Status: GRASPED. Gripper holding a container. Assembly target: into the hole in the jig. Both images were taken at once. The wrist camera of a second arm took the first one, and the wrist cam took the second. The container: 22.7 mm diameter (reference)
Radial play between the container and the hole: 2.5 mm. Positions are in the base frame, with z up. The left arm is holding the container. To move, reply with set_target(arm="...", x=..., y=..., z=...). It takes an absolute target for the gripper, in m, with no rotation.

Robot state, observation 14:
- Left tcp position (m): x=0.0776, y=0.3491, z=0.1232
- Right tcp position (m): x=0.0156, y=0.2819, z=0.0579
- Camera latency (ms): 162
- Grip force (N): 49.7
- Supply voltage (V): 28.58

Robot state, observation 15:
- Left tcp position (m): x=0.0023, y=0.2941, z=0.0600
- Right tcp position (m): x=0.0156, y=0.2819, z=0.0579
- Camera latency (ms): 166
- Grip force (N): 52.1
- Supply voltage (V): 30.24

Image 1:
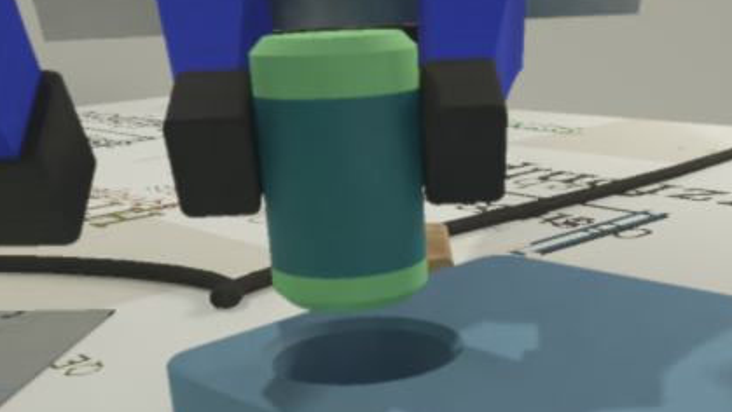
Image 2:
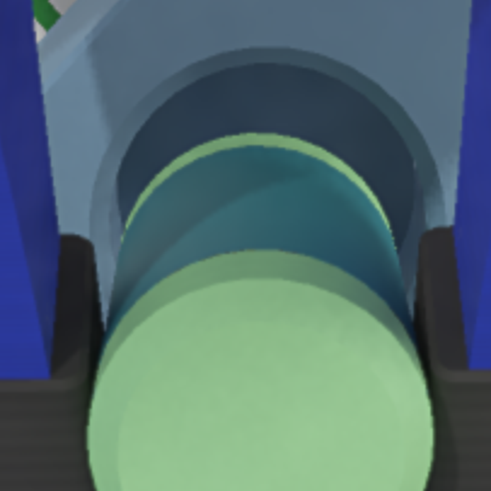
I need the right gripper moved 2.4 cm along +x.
set_target(arm="right", x=0.0396, y=0.2819, z=0.0579)
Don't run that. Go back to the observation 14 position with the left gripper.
set_target(arm="left", x=0.0776, y=0.3491, z=0.1232)
